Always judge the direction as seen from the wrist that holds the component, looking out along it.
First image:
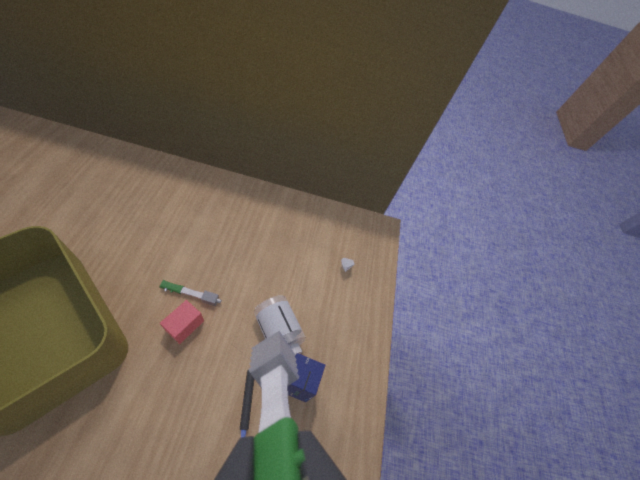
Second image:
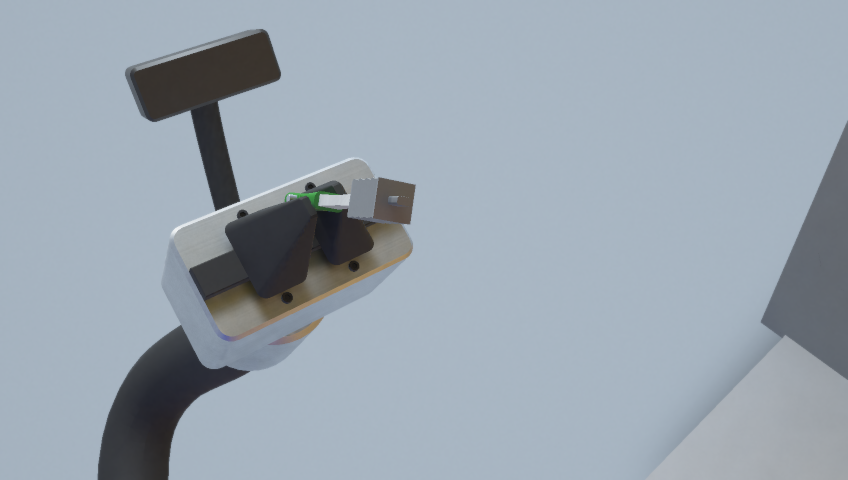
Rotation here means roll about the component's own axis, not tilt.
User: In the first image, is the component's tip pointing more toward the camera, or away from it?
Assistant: away
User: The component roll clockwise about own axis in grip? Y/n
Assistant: no
